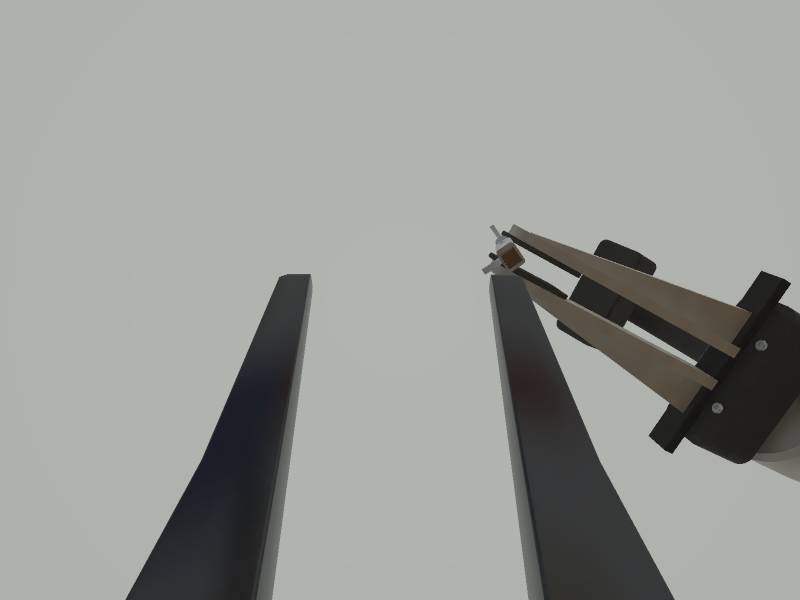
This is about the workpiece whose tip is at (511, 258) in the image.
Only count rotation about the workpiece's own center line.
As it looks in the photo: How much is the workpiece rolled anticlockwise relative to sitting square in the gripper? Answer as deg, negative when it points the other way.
-26
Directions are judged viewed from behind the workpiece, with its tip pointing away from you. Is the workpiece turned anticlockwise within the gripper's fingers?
yes
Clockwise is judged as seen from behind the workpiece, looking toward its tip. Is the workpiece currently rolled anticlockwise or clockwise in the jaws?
anticlockwise
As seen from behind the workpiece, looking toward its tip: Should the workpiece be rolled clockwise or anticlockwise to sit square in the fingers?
clockwise
